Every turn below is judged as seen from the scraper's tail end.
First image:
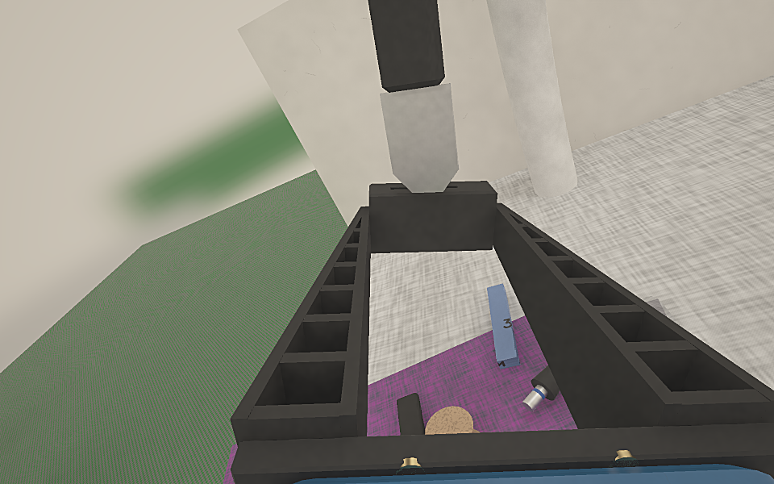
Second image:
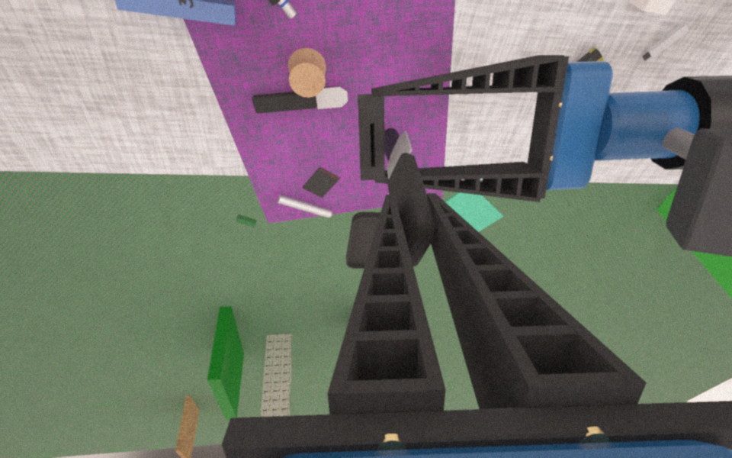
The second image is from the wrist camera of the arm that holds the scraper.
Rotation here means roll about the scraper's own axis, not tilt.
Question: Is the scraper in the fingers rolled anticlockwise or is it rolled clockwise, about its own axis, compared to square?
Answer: Clockwise
